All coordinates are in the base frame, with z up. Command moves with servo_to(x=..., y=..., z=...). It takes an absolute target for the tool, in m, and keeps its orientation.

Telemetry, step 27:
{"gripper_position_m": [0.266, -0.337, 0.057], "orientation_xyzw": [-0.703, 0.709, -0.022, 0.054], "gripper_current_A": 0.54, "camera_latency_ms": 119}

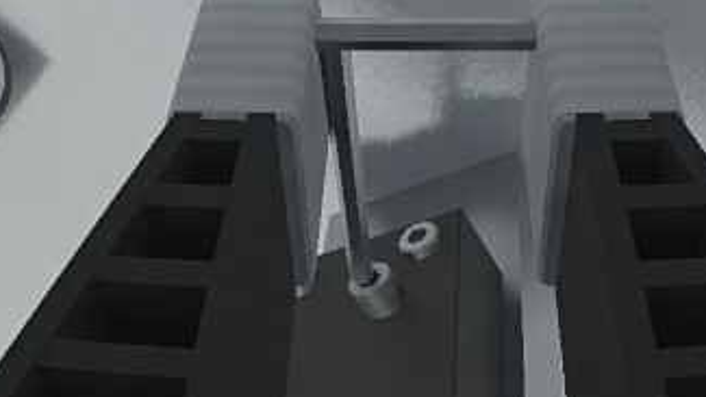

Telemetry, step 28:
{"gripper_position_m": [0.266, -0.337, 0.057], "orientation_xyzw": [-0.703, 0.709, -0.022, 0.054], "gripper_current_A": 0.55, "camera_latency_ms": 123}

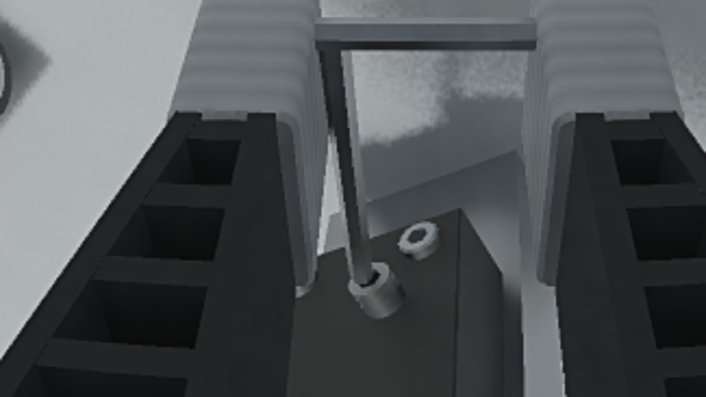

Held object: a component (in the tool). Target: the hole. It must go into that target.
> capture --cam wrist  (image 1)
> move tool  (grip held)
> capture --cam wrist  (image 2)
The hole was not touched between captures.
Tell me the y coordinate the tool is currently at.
-0.337
